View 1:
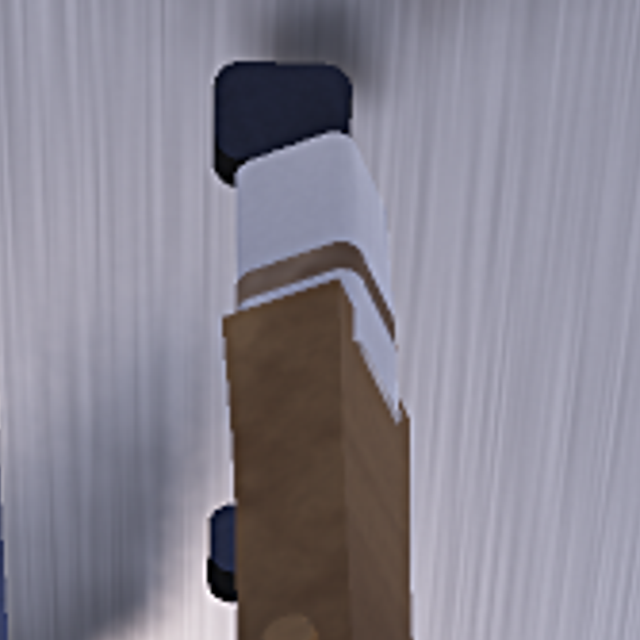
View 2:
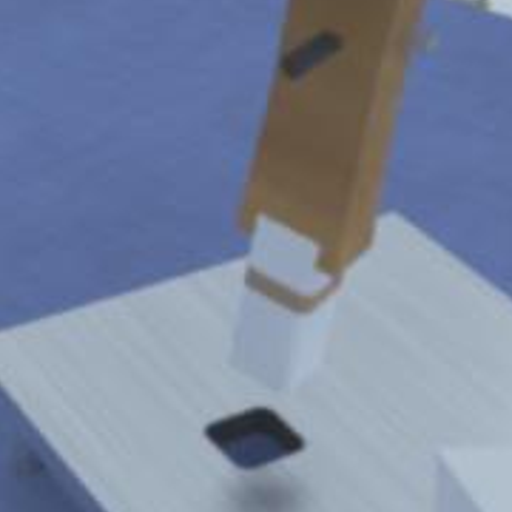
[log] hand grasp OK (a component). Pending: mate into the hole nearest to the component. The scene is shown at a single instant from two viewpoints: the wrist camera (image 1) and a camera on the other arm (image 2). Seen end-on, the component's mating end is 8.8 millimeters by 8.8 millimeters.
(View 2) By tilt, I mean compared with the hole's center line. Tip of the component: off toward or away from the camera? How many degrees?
Away, 5°
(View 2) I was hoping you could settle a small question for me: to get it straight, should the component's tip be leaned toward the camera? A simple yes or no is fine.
Yes
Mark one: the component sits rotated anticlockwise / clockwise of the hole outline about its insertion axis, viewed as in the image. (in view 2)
anticlockwise
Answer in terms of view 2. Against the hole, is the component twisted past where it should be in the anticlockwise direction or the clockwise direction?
anticlockwise
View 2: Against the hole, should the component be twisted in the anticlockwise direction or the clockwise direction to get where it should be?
clockwise
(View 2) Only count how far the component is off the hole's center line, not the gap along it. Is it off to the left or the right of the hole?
right
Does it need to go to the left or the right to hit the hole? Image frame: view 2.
left
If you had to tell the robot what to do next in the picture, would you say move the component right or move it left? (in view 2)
I'd say move it left.
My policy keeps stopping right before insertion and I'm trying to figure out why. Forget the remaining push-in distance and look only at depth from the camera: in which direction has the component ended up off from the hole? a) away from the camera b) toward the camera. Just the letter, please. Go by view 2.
a
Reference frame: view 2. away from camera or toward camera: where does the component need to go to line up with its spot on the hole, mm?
toward camera, 1.6 mm
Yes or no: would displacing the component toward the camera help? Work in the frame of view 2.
Yes
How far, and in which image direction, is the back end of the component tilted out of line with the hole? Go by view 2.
7° to the right
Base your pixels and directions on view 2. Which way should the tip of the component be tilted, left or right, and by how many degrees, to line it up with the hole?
Right, 7 degrees
